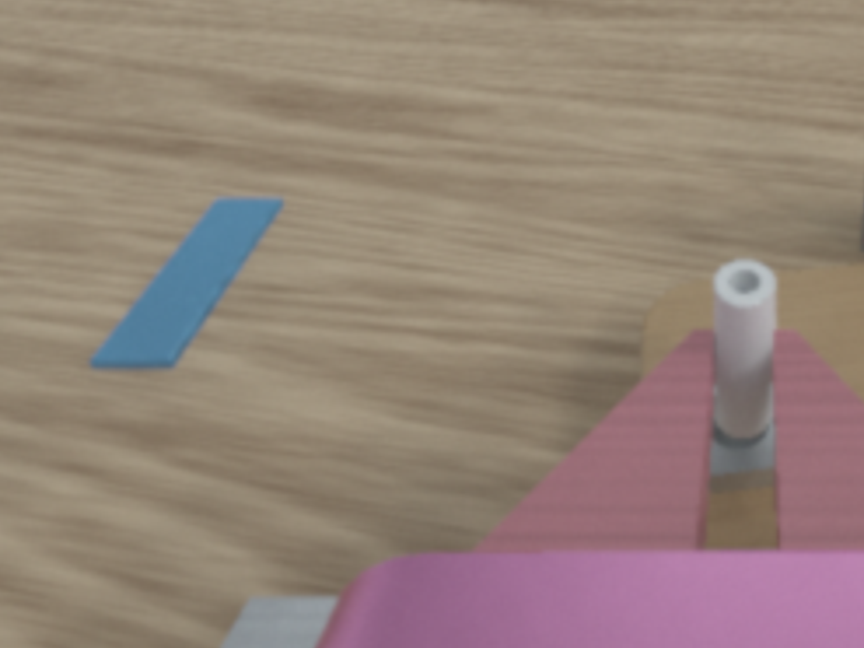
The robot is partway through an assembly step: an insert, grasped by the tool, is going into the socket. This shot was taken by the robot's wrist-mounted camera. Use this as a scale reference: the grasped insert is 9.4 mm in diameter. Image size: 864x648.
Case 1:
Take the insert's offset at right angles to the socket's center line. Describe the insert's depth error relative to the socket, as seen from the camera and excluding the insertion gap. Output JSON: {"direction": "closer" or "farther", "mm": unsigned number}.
{"direction": "closer", "mm": 2.9}
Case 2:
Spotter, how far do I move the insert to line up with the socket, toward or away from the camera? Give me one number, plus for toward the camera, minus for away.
-2.9 mm
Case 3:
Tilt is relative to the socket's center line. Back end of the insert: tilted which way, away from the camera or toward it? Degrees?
Away from the camera, 7°
